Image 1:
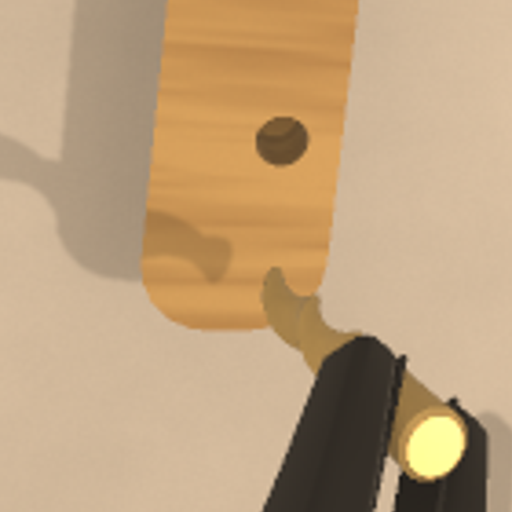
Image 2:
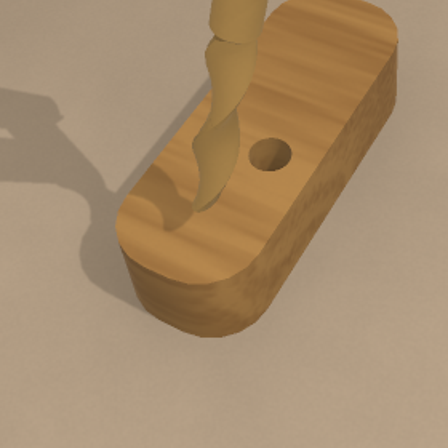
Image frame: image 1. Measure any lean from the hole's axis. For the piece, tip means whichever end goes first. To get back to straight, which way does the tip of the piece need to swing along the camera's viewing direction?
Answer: Toward the camera
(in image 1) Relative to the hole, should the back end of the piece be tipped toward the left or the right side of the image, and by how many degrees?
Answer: Toward the left side, 12 degrees
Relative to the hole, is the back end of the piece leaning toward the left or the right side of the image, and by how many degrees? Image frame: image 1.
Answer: Toward the right side, 12 degrees
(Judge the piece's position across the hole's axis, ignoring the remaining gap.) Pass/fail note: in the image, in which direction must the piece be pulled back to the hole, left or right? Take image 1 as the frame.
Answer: Right
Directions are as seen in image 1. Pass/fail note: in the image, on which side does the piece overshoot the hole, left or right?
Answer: Left
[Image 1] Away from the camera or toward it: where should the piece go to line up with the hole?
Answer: Toward it
